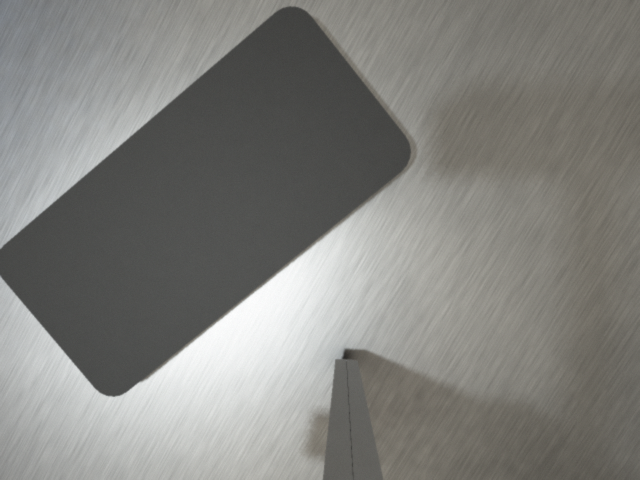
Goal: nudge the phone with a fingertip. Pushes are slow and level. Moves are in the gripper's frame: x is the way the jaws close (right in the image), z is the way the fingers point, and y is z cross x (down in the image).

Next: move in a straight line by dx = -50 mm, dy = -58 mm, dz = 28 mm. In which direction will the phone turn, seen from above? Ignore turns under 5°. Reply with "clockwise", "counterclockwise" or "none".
counterclockwise

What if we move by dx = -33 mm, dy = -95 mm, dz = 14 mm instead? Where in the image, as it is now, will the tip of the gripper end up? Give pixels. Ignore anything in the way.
(256, 108)
